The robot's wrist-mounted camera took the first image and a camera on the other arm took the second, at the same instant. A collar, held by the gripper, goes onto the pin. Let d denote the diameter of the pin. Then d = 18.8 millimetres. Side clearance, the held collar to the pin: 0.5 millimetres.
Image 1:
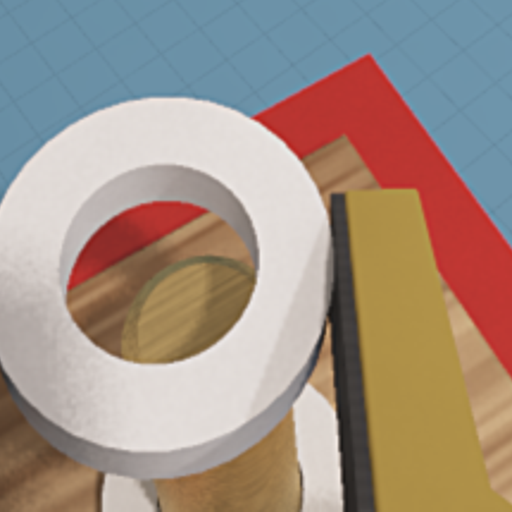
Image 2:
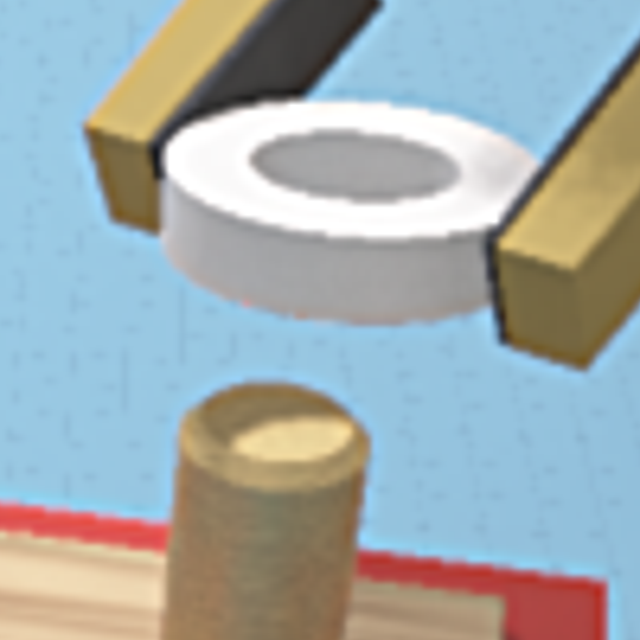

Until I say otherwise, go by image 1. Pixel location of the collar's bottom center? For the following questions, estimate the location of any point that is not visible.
(162, 294)
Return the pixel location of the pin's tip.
(202, 327)
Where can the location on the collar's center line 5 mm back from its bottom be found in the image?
(160, 274)
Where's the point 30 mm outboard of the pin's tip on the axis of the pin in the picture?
(179, 189)
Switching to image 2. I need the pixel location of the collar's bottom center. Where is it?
(345, 252)
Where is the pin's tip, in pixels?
(276, 419)
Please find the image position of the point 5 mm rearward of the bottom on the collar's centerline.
(350, 201)
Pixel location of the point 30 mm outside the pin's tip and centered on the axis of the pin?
(308, 137)
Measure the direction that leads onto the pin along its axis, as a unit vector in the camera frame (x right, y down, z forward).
[-0.01, 0.81, 0.58]
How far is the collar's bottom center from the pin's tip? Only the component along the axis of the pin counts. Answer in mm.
17.6 mm
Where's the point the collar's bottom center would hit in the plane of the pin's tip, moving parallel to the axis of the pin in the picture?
(325, 411)
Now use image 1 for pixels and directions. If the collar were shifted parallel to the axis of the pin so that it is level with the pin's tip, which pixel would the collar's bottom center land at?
(177, 368)
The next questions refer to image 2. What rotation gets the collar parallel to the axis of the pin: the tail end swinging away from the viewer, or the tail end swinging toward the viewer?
Toward
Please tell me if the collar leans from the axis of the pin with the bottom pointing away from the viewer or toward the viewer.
Toward
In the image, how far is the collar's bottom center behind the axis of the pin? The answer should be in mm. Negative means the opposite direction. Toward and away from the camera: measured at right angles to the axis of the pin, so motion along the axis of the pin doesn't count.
2.5
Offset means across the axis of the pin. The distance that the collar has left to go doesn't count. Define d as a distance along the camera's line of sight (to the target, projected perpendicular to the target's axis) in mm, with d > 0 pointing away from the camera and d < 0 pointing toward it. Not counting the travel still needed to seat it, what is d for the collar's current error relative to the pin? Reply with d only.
2.5
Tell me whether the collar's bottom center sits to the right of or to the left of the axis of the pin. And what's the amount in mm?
4.6 mm right
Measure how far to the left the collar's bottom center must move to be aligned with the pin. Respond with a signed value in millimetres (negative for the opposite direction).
4.6
